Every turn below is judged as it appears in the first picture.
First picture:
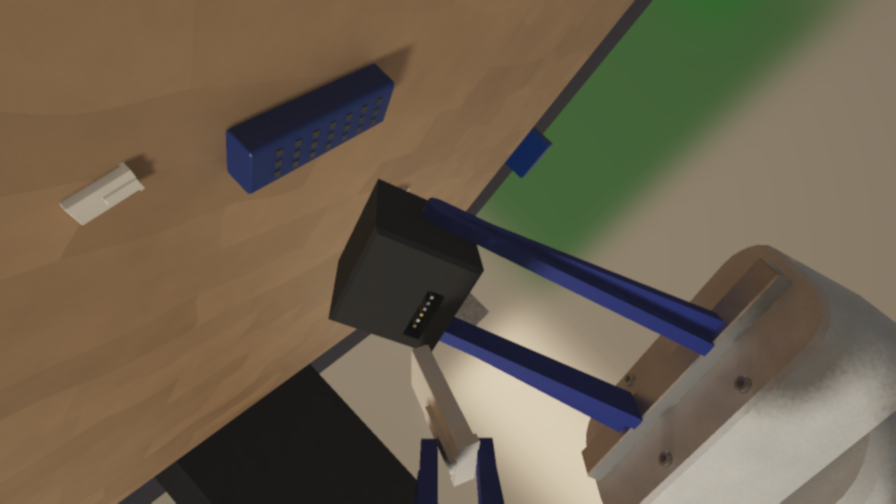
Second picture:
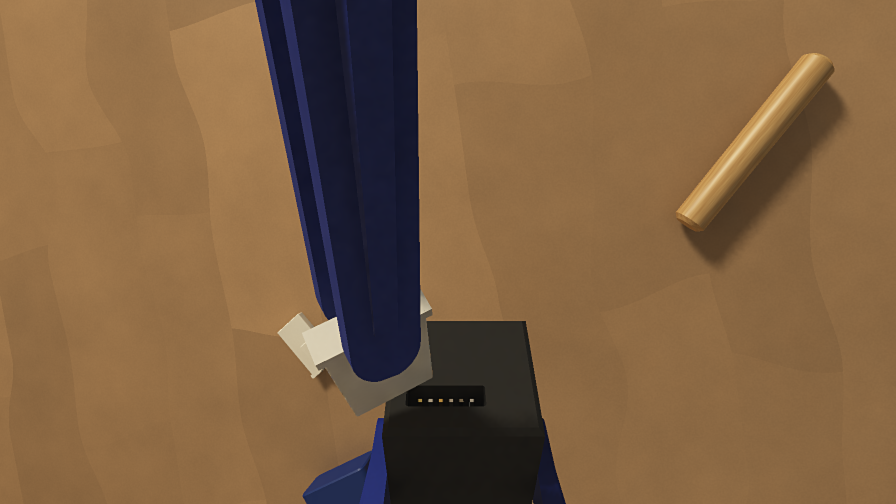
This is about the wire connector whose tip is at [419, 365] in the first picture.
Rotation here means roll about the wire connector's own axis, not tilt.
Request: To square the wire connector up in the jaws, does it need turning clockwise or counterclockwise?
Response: counterclockwise
